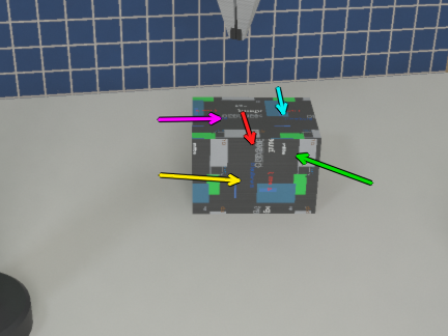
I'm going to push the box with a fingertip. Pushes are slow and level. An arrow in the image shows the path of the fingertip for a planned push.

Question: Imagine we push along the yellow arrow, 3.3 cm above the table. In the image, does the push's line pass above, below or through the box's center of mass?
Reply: Below it

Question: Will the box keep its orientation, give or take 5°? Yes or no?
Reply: No
